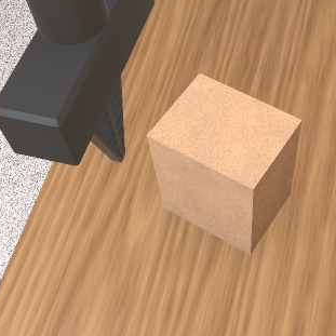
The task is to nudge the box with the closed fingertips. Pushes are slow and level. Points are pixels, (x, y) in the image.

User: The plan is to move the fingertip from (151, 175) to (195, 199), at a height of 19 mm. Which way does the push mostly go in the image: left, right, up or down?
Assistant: right

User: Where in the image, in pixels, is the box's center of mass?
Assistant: (226, 168)

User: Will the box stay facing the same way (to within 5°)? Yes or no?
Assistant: No
